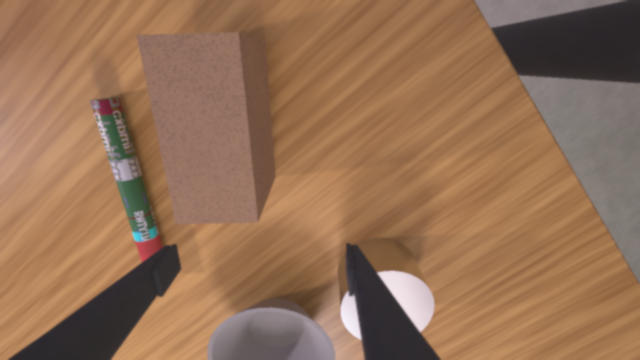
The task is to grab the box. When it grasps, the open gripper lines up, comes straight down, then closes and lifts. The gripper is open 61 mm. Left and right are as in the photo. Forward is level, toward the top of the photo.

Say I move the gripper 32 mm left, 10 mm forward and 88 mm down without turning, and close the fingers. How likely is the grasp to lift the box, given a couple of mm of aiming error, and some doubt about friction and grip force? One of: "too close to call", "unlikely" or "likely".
likely

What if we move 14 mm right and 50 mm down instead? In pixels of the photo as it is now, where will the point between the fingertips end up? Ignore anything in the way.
(307, 199)

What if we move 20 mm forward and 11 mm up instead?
(252, 221)

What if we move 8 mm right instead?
(285, 255)

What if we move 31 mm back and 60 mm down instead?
(283, 240)

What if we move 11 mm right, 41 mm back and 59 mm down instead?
(302, 256)

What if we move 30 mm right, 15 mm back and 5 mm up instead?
(344, 297)

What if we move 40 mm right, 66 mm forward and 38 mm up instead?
(423, 68)
